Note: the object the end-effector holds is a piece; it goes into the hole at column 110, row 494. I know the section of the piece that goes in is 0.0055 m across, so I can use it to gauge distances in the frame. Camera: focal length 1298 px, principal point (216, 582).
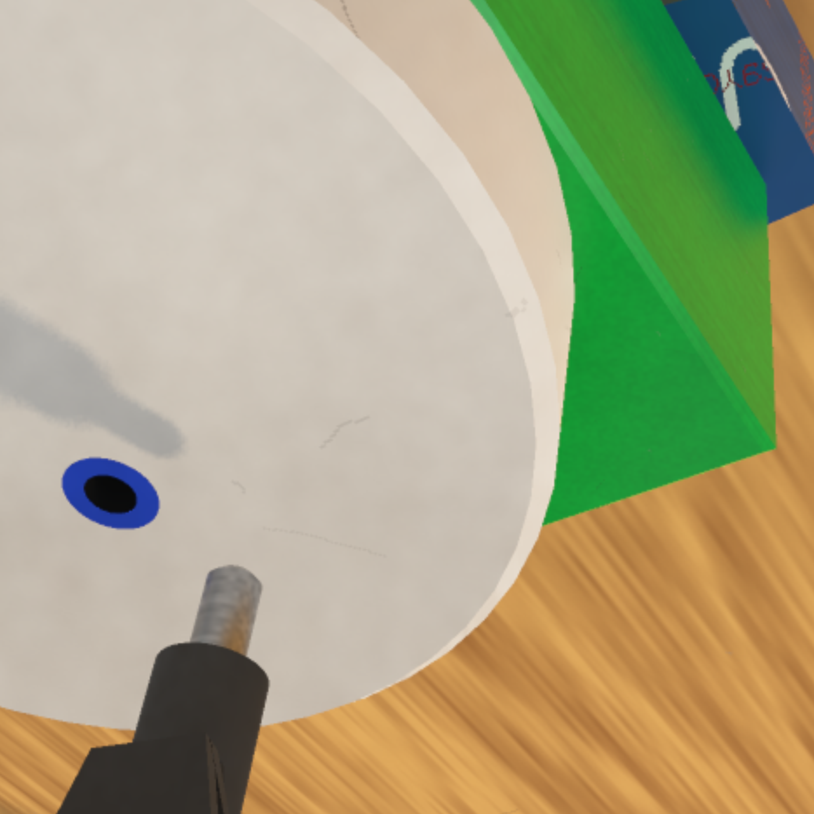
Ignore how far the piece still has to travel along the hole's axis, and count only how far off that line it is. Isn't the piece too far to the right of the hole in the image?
Yes
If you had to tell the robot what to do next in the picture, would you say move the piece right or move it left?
I'd say move it left.
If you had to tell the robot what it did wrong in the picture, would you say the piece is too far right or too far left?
I'd say it's too far right.
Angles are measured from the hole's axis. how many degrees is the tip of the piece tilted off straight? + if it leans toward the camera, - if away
+5°
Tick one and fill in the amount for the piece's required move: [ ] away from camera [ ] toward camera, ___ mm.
Away from camera, 6.9 mm
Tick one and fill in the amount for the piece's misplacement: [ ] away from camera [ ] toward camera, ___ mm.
Toward camera, 6.9 mm
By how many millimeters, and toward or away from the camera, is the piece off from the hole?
6.9 mm toward the camera.
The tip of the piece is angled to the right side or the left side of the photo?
It is angled to the left side.
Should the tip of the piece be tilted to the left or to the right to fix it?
The tip should be tilted to the right.
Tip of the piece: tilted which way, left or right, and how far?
3° to the left
